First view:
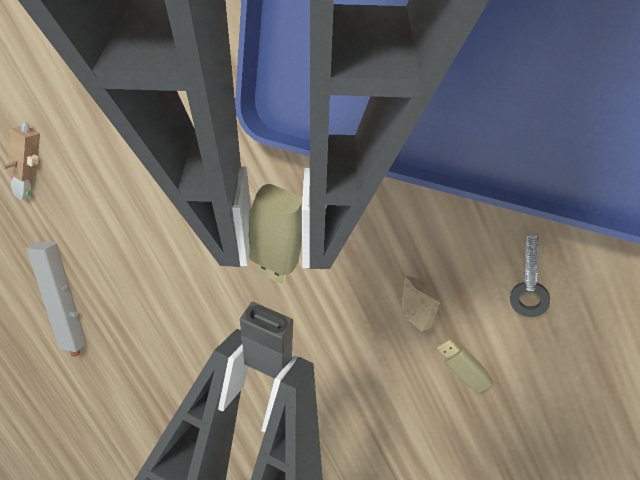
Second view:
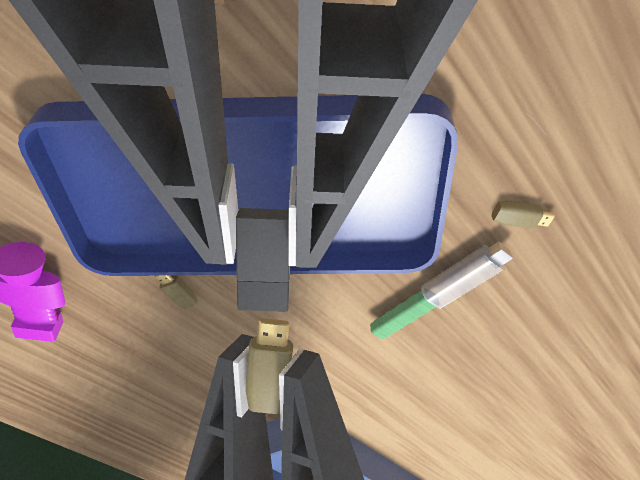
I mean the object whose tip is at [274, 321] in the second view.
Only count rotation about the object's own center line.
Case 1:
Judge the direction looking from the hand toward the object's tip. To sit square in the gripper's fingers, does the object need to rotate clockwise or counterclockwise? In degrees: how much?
counterclockwise, 23 deg
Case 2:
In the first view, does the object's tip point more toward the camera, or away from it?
away
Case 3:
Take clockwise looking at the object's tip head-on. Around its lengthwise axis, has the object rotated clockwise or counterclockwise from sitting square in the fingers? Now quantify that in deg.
counterclockwise, 23 deg
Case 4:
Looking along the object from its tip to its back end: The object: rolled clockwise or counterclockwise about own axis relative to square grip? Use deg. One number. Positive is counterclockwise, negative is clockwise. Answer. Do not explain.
+23
